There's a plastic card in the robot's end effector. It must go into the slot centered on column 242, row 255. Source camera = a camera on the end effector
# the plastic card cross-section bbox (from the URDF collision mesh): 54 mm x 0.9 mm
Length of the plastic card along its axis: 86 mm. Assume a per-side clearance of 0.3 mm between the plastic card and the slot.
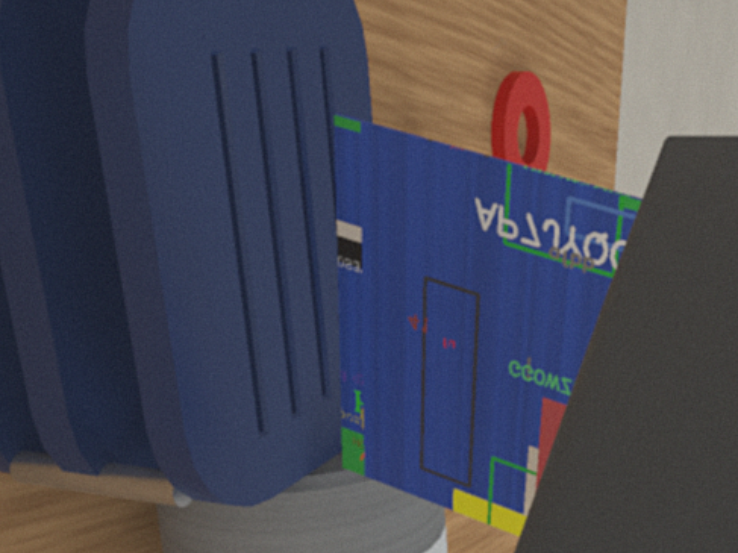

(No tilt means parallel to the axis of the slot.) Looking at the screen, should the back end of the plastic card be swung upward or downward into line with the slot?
upward

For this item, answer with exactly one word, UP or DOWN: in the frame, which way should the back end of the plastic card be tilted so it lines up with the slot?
UP

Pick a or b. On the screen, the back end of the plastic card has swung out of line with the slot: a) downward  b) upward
a

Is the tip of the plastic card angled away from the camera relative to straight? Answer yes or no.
yes

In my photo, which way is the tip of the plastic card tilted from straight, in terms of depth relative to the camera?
Away from the camera

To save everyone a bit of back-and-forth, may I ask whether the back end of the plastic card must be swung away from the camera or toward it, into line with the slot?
Away

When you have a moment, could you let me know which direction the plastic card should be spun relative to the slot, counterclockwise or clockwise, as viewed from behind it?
Clockwise

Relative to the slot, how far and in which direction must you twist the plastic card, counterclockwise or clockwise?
Twist it 6° clockwise.

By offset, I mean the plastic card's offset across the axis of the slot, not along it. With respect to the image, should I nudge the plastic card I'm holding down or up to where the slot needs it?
up

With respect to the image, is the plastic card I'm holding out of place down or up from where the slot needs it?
down

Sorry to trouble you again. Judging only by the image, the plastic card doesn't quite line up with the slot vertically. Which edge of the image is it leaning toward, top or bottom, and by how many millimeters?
Bottom, 5.7 mm
